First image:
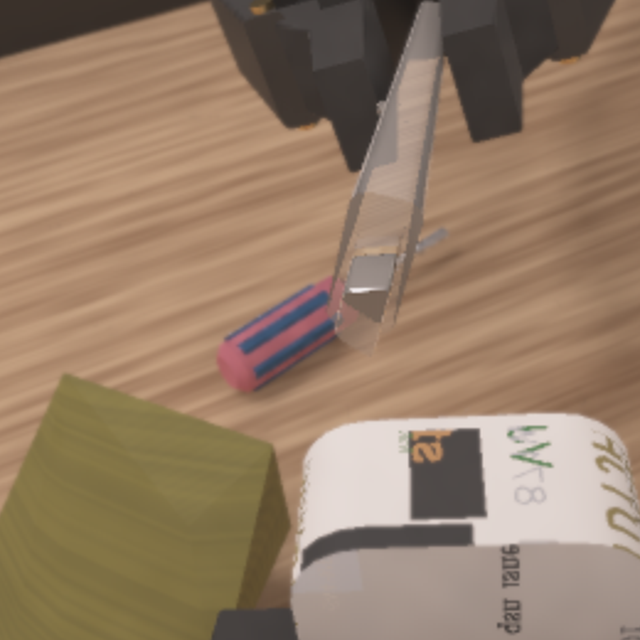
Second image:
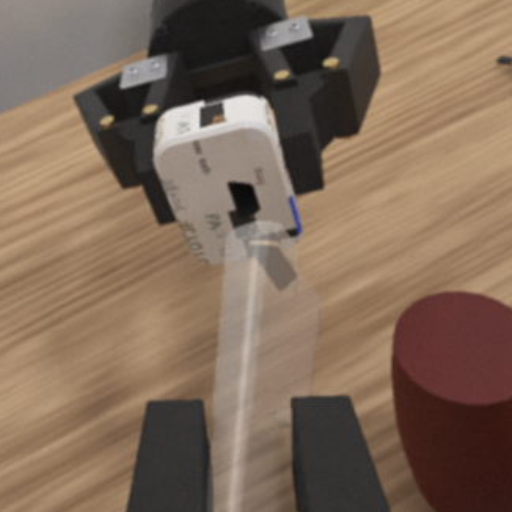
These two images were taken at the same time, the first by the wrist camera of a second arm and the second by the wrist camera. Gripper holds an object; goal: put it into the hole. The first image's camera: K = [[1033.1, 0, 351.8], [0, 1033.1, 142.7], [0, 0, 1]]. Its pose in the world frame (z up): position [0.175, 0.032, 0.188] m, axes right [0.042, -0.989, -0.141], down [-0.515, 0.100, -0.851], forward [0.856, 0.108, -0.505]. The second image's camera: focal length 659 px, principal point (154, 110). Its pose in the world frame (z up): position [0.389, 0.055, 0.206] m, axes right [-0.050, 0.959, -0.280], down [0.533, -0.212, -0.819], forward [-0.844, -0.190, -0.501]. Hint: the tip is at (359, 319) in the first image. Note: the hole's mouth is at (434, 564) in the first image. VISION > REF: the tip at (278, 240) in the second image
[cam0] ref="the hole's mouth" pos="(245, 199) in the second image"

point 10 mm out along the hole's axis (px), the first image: (431, 491)
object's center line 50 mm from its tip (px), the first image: (412, 102)
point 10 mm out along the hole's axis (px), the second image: (247, 224)
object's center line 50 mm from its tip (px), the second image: (257, 444)
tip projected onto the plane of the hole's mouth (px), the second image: (266, 162)
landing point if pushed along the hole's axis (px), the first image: (350, 503)

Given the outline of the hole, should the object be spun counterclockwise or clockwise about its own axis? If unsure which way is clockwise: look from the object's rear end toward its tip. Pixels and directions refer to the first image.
clockwise

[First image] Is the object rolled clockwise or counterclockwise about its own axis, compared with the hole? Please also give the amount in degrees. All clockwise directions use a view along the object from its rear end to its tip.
counterclockwise, 16°

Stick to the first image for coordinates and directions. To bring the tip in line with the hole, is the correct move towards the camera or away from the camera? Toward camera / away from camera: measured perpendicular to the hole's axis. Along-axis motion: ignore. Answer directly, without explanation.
away

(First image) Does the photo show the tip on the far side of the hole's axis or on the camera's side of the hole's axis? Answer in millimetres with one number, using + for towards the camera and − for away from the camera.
9.8

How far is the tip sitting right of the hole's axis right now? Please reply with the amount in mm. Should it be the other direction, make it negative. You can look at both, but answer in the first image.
-9.2

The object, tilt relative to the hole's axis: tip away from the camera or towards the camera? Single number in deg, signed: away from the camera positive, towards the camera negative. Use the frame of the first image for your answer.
6

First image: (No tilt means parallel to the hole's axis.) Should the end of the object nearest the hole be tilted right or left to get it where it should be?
right

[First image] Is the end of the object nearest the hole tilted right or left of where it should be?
left

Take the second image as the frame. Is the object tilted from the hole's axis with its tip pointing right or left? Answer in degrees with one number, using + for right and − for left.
10
